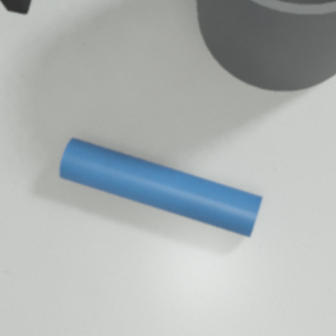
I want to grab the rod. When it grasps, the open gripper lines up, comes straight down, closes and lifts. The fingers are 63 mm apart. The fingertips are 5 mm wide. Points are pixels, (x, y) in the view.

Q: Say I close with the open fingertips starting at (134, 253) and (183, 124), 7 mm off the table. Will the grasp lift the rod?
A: Yes
